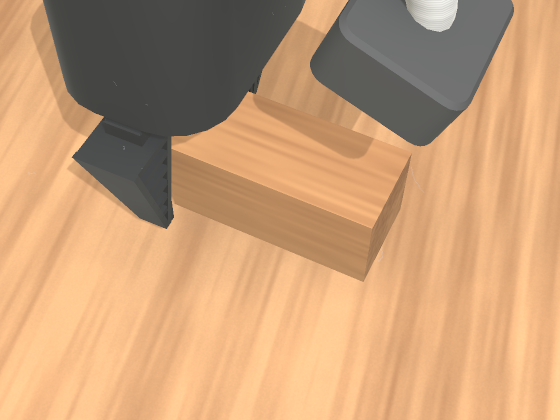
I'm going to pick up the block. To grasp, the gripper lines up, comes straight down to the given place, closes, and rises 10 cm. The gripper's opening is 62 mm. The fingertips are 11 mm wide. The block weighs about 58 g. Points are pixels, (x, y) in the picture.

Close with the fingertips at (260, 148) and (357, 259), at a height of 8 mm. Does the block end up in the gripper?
No.
